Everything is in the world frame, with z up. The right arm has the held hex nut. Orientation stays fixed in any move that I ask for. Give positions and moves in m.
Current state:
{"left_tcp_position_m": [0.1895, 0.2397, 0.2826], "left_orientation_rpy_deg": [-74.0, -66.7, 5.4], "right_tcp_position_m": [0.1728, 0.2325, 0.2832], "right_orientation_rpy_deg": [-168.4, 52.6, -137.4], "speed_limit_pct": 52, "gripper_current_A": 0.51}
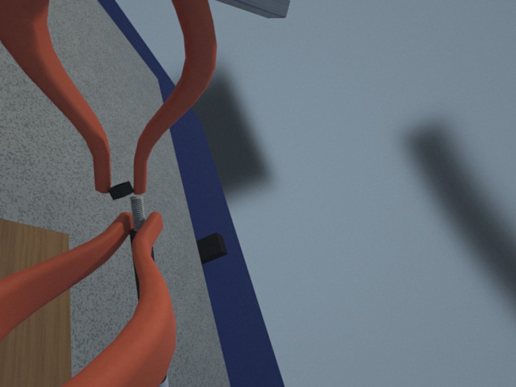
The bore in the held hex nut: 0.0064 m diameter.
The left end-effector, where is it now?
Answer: [0.1895, 0.2397, 0.2826]
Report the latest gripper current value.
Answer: 0.51 A
